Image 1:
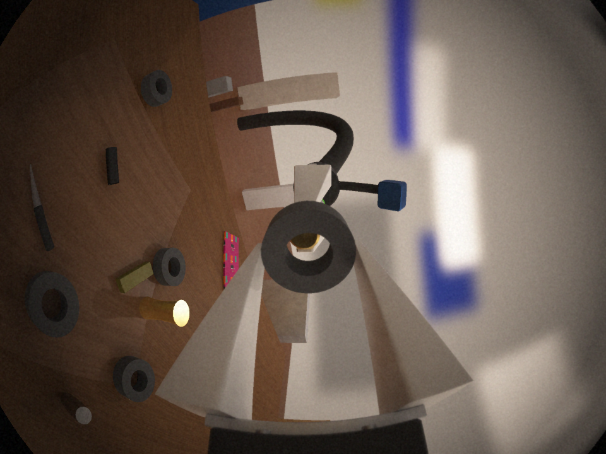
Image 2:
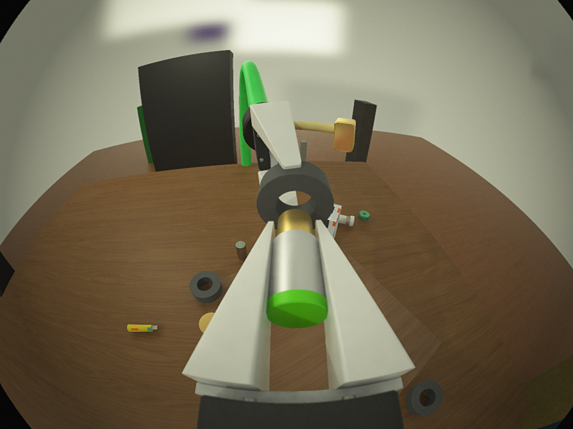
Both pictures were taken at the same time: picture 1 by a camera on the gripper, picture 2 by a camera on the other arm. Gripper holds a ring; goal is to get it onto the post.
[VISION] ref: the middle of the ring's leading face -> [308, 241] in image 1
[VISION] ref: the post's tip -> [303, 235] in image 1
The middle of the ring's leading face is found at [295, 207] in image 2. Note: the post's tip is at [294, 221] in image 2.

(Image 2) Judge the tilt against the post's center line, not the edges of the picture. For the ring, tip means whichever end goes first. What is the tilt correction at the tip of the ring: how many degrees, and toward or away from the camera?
6.2° toward the camera

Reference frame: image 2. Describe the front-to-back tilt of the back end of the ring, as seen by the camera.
Leaning toward the camera

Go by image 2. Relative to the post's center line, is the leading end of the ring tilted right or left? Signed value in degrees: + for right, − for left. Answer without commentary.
-0.4

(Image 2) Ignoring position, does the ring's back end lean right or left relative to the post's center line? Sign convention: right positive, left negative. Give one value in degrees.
+0.4

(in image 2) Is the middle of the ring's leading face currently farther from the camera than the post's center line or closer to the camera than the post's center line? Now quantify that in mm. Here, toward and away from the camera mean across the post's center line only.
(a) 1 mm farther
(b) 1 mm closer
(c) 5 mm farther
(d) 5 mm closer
d

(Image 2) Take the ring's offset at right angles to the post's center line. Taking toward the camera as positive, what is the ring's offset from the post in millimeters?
5 mm
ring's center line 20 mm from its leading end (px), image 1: [308, 255]
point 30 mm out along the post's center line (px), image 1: [298, 254]
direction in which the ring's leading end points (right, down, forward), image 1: [-0.03, -0.36, 0.93]
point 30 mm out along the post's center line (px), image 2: [294, 199]
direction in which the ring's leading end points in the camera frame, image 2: [0.01, 0.67, -0.74]
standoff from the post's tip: 12 mm
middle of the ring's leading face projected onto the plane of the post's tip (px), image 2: [295, 216]
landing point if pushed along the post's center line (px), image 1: [309, 235]

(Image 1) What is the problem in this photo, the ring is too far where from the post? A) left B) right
B

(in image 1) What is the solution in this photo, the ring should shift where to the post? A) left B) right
A
